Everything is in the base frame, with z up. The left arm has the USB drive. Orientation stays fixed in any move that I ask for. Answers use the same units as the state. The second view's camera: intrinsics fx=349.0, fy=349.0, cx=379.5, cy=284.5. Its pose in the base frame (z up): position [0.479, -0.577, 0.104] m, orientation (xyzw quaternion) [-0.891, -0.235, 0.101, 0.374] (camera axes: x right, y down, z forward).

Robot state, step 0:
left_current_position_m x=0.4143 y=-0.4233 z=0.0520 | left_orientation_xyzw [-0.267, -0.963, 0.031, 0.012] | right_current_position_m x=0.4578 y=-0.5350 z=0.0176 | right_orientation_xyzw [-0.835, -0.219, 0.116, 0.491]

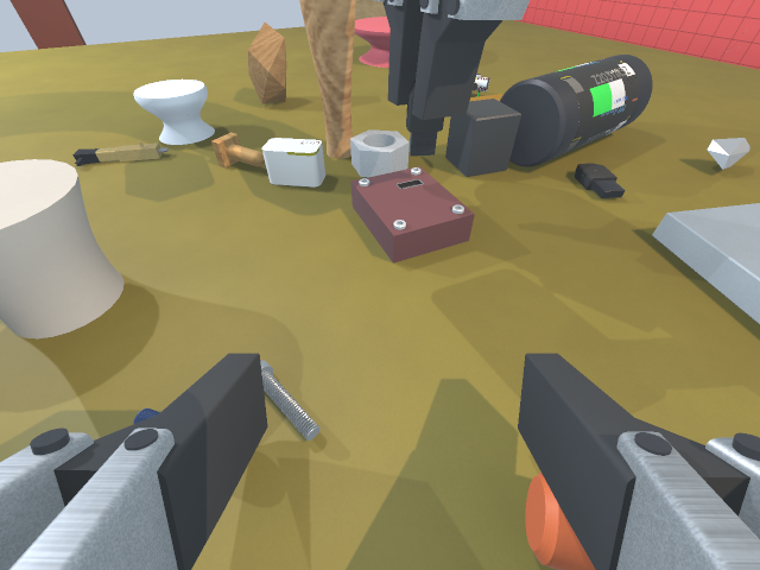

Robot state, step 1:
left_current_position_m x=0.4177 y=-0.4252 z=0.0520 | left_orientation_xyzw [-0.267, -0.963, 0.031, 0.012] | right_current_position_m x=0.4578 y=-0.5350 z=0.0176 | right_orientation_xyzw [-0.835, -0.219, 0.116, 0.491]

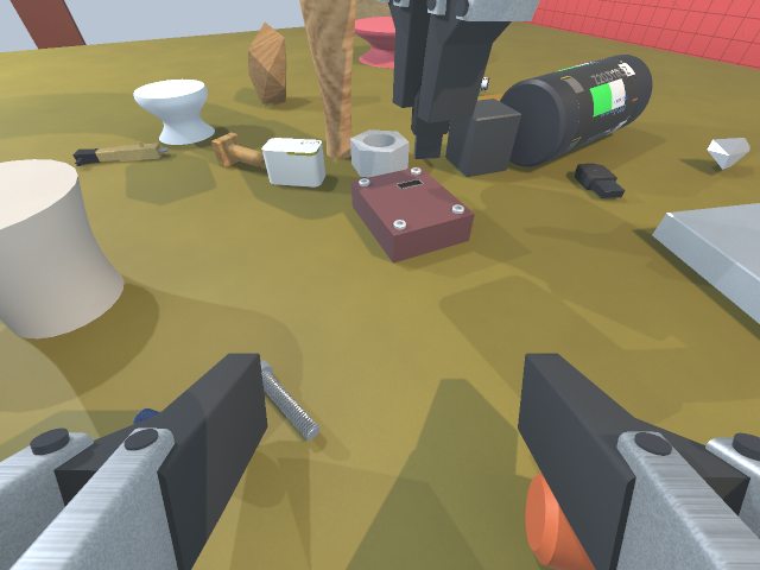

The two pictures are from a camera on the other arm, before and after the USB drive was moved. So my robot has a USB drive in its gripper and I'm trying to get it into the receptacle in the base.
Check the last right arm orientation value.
[-0.835, -0.219, 0.116, 0.491]
